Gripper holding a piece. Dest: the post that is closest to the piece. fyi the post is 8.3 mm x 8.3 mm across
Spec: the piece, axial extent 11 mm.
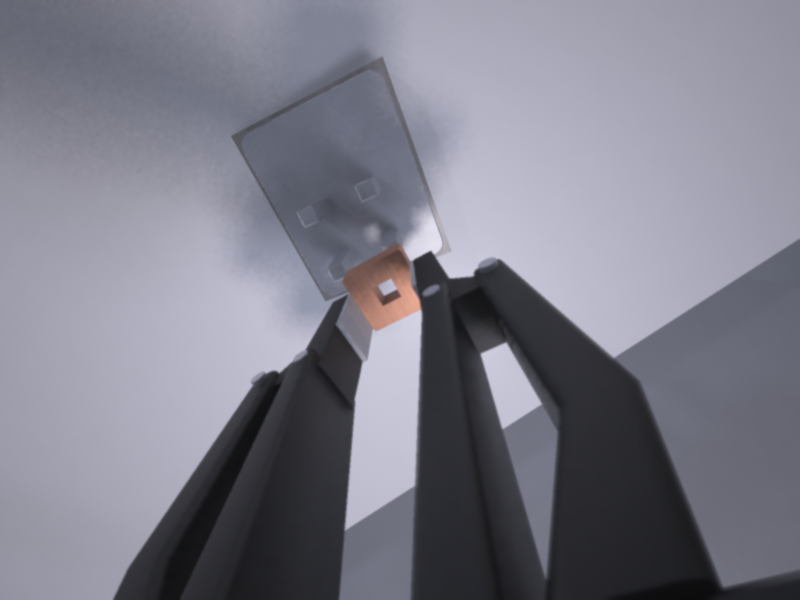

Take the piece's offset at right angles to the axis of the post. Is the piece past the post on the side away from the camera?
Yes
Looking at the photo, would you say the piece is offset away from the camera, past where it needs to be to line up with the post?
Yes
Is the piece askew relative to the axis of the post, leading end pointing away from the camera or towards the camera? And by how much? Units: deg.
Away, 1°
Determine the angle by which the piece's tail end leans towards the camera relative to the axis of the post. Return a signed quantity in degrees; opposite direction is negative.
+1
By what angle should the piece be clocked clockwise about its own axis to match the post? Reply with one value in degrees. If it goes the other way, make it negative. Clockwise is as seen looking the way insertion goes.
+6
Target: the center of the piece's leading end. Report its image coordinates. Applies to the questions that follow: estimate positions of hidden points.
[387, 283]
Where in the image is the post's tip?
[392, 250]
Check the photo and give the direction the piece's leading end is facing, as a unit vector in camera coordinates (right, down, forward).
[0.00, -0.40, 0.92]
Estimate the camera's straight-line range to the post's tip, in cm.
15.2 cm
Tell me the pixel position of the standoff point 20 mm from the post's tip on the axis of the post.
[391, 262]
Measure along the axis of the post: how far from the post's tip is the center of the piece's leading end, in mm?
23.9 mm
